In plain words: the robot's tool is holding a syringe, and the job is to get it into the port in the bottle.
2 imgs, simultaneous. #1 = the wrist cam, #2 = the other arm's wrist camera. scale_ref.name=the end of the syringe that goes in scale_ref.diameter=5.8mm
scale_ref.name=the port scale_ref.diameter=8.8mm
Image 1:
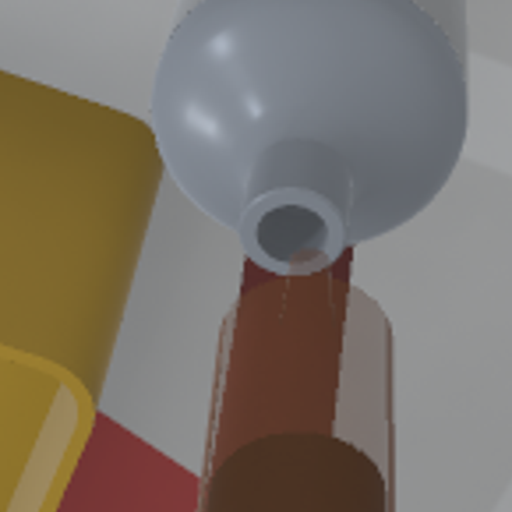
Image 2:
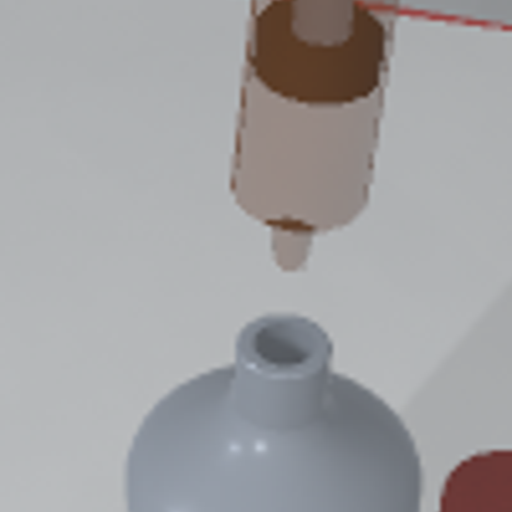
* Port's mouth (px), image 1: (292, 234)
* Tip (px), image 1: (310, 264)
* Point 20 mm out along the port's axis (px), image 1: (275, 354)
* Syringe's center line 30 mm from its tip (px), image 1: (298, 479)
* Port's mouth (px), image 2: (284, 343)
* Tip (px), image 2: (290, 260)
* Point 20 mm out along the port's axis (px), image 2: (292, 231)
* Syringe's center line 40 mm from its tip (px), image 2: (323, 16)
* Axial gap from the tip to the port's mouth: 10.5 mm
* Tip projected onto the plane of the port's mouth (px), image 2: (285, 318)
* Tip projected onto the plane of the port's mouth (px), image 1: (317, 205)
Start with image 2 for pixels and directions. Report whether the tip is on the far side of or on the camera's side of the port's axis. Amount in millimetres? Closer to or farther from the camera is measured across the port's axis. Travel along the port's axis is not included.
Far side, 5.4 mm
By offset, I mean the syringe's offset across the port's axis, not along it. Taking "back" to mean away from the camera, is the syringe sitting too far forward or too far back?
too far back
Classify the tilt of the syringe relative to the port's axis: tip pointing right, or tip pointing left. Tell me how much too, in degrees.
Left, 3°
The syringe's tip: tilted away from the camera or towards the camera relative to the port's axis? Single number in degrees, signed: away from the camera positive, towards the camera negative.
-1
